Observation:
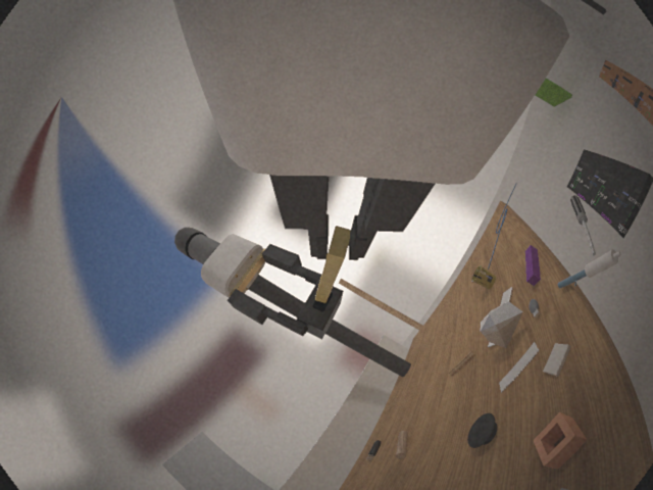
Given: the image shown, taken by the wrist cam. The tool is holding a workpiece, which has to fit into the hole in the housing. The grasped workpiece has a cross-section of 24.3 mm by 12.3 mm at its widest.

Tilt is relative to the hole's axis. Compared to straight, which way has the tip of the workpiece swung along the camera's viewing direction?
Away from the camera

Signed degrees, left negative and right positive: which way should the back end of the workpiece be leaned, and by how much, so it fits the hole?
-5°

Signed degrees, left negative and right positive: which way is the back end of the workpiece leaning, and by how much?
+5°

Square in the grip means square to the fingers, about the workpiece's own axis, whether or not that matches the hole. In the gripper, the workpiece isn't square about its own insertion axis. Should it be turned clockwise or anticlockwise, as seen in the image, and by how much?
anticlockwise, 13°

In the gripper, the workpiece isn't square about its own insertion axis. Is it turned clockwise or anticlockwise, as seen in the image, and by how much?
clockwise, 13°

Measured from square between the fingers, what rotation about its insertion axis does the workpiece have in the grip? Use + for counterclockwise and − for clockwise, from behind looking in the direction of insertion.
-13°

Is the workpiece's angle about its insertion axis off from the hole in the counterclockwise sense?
Yes.

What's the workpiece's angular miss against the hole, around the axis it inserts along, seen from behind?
13 degrees counterclockwise

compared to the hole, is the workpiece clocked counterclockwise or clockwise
counterclockwise
